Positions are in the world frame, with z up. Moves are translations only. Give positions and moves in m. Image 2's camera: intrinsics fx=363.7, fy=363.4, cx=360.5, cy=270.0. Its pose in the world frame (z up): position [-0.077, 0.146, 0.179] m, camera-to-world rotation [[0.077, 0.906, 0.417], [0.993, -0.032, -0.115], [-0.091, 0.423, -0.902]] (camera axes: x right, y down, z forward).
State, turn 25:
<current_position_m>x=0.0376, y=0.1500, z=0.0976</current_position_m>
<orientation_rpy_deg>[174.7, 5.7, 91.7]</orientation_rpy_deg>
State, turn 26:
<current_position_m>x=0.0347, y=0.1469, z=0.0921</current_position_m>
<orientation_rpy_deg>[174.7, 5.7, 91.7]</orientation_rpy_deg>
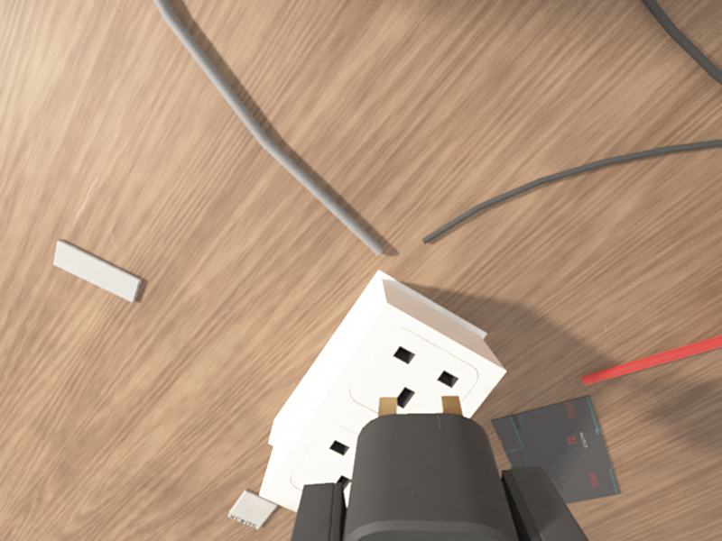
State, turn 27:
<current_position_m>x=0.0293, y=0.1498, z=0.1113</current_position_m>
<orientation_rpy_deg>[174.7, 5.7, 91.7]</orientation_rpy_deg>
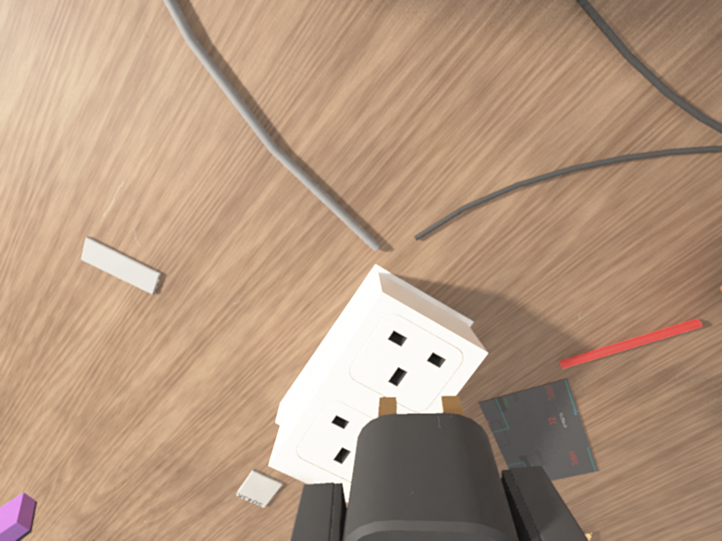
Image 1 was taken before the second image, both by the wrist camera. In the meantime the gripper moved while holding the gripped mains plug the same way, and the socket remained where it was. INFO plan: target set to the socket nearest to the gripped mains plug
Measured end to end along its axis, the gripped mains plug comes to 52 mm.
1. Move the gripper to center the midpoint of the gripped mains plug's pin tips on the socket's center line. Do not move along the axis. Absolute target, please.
x=0.0298, y=0.1499, z=0.1114

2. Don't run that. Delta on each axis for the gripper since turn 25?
x=-0.0083, y=-0.0002, z=0.0137
